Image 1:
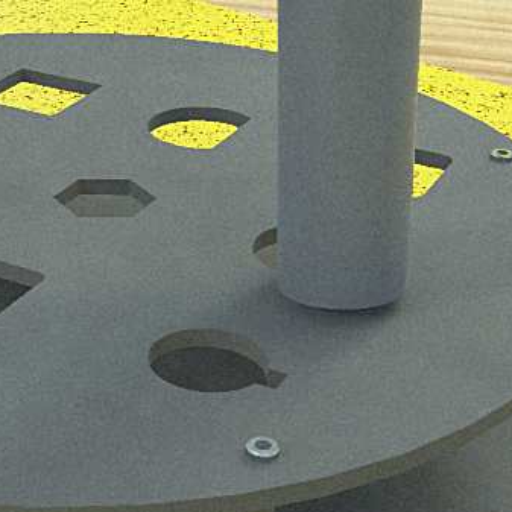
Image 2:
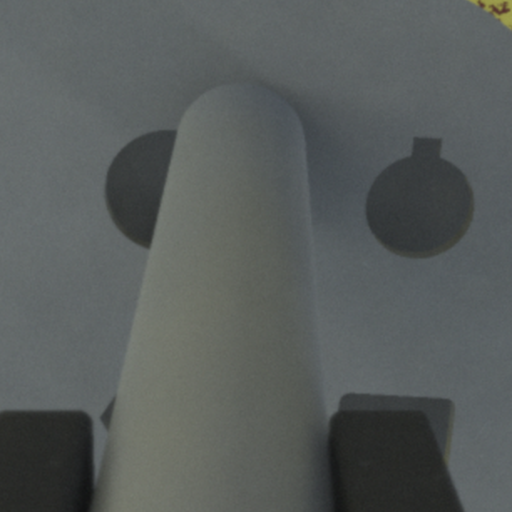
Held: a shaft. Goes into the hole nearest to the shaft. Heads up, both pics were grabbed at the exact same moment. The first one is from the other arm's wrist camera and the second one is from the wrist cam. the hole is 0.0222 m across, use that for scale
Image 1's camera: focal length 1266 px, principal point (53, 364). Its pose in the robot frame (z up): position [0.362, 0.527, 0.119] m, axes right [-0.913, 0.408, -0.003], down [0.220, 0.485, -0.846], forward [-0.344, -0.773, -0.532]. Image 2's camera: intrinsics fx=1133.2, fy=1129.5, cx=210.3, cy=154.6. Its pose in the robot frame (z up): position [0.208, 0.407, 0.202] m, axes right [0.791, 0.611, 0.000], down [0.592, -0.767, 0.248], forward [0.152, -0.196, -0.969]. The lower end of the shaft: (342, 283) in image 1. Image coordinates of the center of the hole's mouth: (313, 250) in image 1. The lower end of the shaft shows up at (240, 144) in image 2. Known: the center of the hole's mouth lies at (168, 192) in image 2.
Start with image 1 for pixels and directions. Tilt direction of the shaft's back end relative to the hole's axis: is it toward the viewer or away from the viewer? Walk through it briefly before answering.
If it were straight, the shaft would be seen about 62° from end-on
It's seen about 67° from end-on
Its back end leans 67 - 62 = 5° away from the viewer, so its leading end points toward the viewer
=> away

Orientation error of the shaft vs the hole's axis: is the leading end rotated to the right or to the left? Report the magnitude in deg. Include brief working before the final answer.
Leading end at (342, 283)
30 mm back along its center line: (346, 110)
If it were straight, that would be at (364, 115)
The difference has a component of 18.8 px to the left
At about 6.45 px/mm, that's 18.8 / 6.45 = 2.9 mm
Its back end leans asin(2.9 / 30) = 6° that way, so its leading end points to the right
=> 6° right

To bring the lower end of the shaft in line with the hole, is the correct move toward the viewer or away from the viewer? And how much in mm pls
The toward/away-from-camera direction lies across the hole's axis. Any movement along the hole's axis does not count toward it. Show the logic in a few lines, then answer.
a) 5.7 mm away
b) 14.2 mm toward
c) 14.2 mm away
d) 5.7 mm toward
Image 1: leading end at (342, 283), hole at (313, 250)
Image 2: leading end at (240, 144), hole at (168, 192)
Let g be the gap along the axis, d the offset away from image 1's camera, and s the offset to the right in image 1
s ≈ 5.5 mm
In image 1 it looks -5.0 mm out along the axis: 0.9 g + 0.45 d - 0.01 s = -5.0
In image 2 it looks 11.1 mm across the axis (right is positive): -0.93 d - 0.38 s = 11.1
Solving: g = 1.6 mm, d = -14.2 mm
=> c

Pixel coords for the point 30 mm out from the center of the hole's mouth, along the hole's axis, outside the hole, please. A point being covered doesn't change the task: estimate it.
(332, 91)

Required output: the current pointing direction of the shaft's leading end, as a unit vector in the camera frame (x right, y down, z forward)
[0.08, 0.89, 0.45]

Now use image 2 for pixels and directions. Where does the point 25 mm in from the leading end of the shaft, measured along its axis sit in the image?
(236, 202)

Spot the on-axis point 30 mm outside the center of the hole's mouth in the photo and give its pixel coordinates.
(161, 249)

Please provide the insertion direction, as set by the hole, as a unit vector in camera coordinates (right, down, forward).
[0.00, -0.25, 0.97]

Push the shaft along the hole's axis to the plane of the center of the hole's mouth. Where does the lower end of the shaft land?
(240, 142)

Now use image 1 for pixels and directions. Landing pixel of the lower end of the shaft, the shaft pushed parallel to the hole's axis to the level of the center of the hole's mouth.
(341, 290)

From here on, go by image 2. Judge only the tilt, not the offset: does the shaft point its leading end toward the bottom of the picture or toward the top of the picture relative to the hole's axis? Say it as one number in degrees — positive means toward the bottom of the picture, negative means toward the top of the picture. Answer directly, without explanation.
-7

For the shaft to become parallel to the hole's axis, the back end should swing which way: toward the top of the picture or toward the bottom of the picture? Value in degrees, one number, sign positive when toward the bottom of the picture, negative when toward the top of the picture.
-7

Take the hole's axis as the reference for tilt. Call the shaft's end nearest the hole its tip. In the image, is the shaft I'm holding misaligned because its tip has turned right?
Yes

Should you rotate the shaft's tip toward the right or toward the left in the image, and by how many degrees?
Toward the left, 3°
